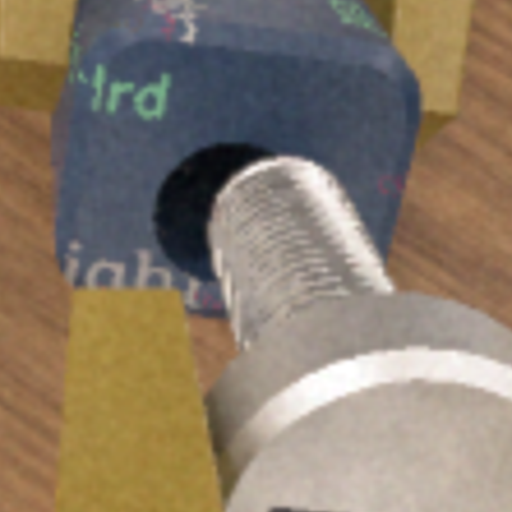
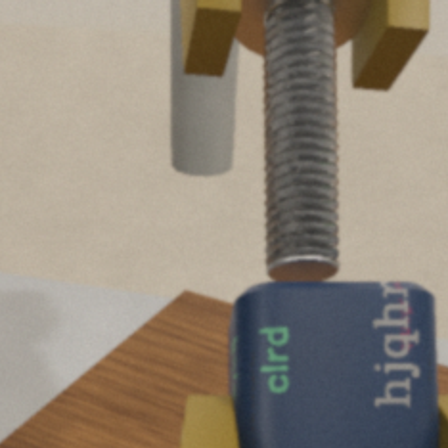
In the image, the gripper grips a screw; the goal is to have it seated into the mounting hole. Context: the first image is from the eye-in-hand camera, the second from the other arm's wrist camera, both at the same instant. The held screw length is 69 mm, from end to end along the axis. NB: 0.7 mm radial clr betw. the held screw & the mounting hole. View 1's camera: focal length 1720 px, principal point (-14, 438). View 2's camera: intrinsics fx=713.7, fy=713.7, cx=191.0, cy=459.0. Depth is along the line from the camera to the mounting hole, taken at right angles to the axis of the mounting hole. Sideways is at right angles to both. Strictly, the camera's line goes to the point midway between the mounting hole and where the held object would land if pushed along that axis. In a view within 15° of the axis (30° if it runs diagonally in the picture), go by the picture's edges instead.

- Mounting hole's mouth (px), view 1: (229, 215)
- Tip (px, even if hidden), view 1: (279, 224)
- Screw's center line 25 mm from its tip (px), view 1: (313, 312)
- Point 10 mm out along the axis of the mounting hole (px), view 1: (238, 247)
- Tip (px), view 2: (302, 273)
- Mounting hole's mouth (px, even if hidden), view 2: (322, 310)
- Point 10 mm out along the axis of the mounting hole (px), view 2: (321, 265)
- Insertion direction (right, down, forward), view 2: [0.00, 1.00, -0.09]
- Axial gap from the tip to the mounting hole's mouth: 7 mm
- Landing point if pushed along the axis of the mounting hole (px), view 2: (302, 307)
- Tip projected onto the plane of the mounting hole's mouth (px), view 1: (271, 201)
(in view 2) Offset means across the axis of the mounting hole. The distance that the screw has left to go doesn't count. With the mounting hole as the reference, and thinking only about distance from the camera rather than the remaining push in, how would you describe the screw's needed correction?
Further from the camera
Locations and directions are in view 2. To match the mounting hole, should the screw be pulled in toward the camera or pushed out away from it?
Pushed out
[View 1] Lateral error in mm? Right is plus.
5 mm
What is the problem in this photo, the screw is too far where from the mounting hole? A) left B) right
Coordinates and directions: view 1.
B
